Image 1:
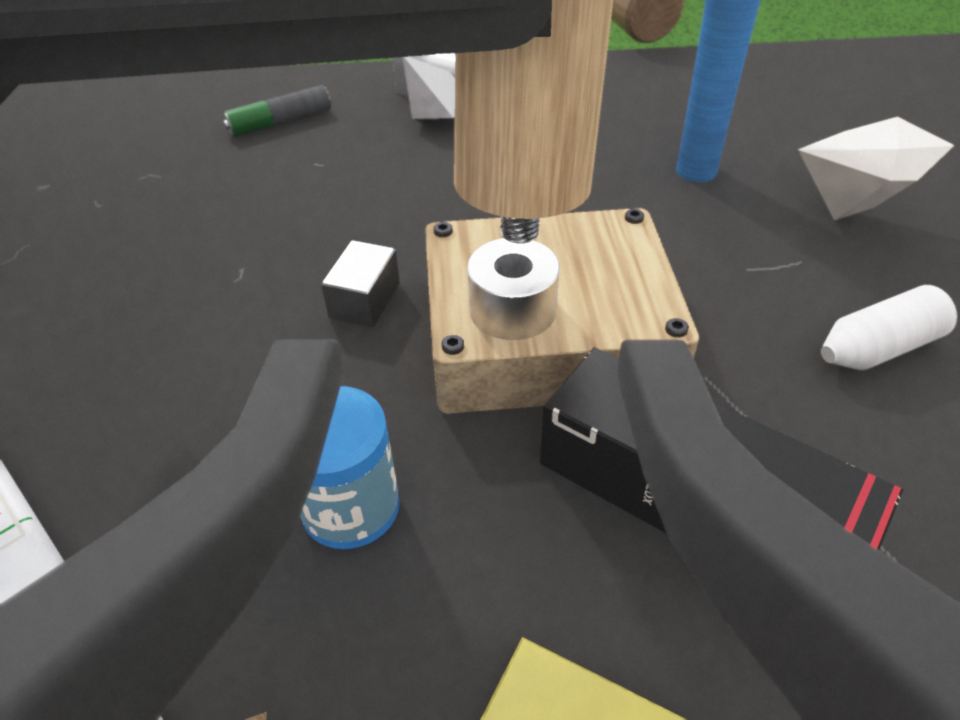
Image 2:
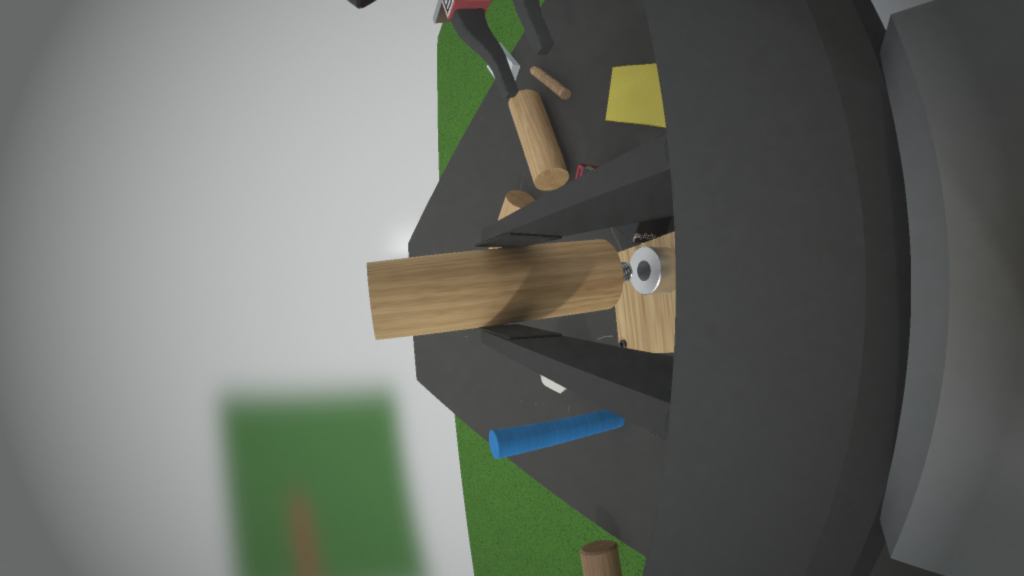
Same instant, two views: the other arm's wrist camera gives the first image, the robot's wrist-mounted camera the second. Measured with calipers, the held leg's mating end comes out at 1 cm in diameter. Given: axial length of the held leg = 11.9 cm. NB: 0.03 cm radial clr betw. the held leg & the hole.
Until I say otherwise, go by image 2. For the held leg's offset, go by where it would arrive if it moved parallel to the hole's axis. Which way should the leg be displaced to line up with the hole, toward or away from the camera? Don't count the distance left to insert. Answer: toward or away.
toward

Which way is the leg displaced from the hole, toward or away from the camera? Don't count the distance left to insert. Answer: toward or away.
away

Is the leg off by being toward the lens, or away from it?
Away from the lens, 1.4 mm.

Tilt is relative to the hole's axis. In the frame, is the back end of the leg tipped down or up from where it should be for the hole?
down

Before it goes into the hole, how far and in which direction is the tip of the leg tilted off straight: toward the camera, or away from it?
2° toward the camera

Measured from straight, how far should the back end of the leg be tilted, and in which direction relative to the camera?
2°, toward the camera
